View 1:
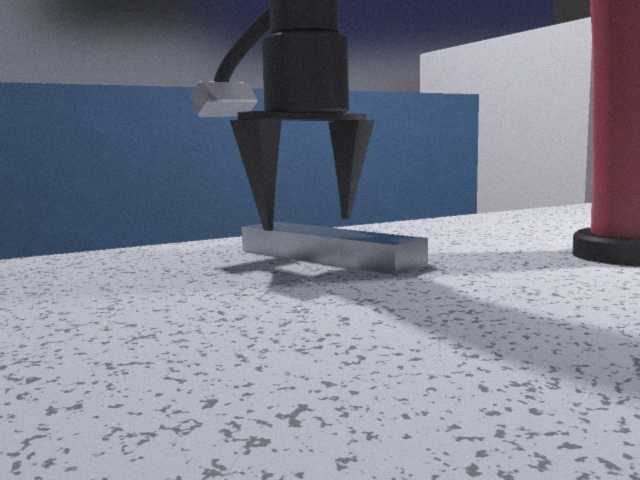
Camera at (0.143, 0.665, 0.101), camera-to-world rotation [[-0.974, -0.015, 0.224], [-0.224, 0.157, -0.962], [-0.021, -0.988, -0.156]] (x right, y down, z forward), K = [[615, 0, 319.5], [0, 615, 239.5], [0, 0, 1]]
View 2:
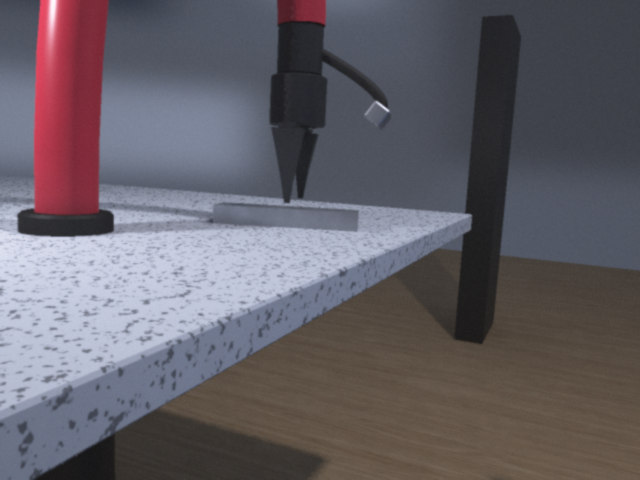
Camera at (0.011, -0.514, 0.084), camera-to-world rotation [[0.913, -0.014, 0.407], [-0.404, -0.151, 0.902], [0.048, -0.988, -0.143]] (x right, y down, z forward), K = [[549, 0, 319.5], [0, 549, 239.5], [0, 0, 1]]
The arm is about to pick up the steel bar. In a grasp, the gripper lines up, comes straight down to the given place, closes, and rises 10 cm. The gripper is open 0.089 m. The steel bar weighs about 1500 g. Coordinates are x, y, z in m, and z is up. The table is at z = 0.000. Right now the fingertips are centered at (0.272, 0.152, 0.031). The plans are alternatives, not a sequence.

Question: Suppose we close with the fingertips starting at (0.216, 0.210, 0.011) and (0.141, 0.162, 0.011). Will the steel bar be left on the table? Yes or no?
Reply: Yes

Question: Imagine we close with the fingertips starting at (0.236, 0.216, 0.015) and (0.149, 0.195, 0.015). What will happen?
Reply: It slips out as the fingers close.

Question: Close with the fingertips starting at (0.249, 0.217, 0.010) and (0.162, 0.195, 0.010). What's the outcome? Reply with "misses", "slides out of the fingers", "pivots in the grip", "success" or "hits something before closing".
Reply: slides out of the fingers

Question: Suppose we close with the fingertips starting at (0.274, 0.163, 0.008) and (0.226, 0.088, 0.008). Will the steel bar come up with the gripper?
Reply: Yes.

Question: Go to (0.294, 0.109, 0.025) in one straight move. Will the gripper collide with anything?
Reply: No.

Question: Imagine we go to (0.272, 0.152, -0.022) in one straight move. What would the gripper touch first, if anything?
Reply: The table

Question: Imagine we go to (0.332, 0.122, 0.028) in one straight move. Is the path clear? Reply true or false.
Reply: true
